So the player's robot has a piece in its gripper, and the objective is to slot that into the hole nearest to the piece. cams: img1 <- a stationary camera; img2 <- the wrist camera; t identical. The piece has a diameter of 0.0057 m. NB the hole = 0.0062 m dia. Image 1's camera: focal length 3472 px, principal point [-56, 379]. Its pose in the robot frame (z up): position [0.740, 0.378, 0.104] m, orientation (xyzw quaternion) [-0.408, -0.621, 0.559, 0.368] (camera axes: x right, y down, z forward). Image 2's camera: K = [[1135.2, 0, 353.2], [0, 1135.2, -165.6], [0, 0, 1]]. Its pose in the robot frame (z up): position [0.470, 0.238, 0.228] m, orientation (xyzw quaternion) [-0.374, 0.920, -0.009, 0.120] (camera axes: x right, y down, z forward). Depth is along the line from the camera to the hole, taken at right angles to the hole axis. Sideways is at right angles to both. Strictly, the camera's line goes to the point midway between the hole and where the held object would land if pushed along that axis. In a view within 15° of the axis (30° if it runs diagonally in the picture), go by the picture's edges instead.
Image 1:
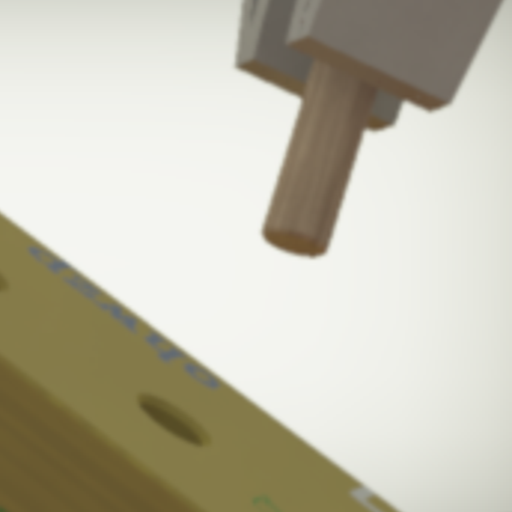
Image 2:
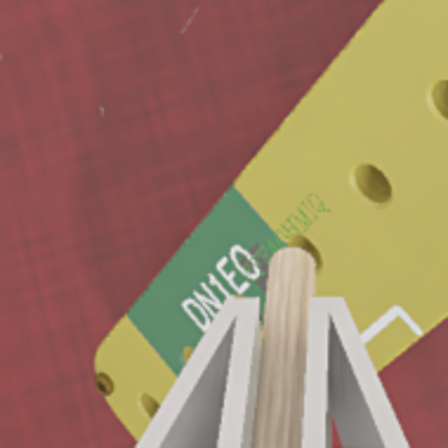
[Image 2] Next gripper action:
Swing the piece's tail end 25° to the left and 25° further from the camera, pivoting on its tip. Then guide it straight in.
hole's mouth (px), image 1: [174, 420]
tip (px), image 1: [293, 245]
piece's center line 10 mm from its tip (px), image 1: [327, 133]
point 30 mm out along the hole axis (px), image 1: [374, 120]
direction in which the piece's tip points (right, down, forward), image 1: [-0.31, 0.92, -0.24]
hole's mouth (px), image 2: [370, 185]
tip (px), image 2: [292, 265]
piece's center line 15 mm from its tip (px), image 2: [286, 353]
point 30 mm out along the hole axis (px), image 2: [229, 326]
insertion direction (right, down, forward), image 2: [0.56, -0.31, 0.77]
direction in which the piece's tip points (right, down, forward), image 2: [0.00, -0.31, 0.95]
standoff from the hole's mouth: 17.8 mm
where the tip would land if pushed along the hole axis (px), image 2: [370, 186]
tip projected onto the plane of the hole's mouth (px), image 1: [176, 421]
